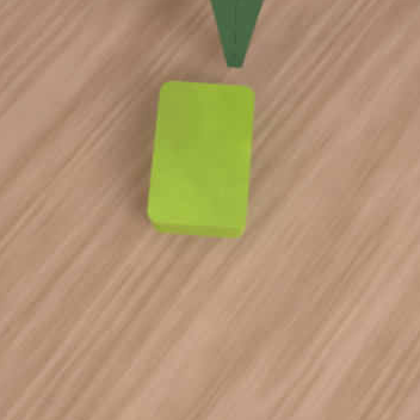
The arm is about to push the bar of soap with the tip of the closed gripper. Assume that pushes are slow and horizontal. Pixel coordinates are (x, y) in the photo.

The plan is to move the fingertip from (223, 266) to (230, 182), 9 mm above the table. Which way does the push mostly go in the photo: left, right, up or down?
up

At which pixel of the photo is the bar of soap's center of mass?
(202, 159)

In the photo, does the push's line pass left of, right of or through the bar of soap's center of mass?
Right of it

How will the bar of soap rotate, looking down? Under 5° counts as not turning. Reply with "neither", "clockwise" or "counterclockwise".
counterclockwise
